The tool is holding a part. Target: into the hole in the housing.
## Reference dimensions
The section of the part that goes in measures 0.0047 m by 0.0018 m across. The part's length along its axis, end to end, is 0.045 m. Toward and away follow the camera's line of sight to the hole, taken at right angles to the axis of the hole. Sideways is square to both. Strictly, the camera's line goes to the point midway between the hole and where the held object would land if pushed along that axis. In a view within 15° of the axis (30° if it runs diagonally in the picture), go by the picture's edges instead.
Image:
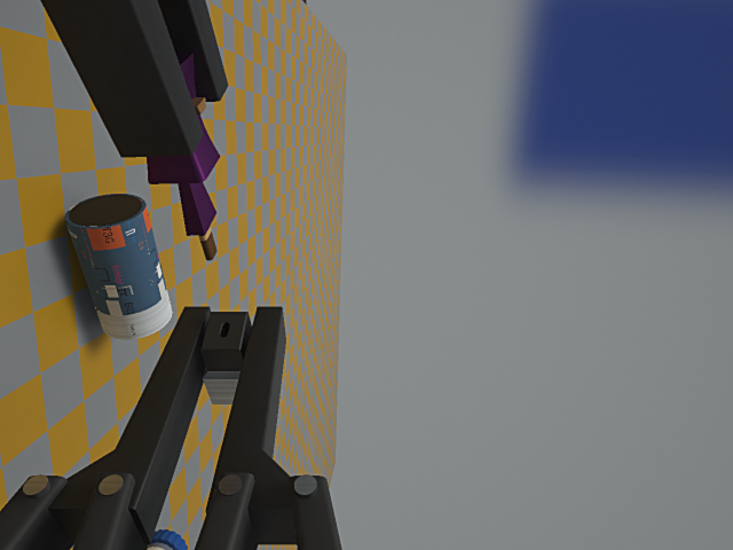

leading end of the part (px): [211, 255]
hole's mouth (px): [224, 329]
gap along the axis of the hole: 28.2 mm
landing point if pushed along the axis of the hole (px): [232, 329]
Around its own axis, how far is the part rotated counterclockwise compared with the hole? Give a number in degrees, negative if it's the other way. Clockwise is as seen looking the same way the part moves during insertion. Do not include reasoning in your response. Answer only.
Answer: -4
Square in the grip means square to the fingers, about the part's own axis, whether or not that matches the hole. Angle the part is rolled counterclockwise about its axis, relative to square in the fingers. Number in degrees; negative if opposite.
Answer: 0
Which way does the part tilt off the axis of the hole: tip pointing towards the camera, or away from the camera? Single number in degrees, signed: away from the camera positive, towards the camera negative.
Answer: -8
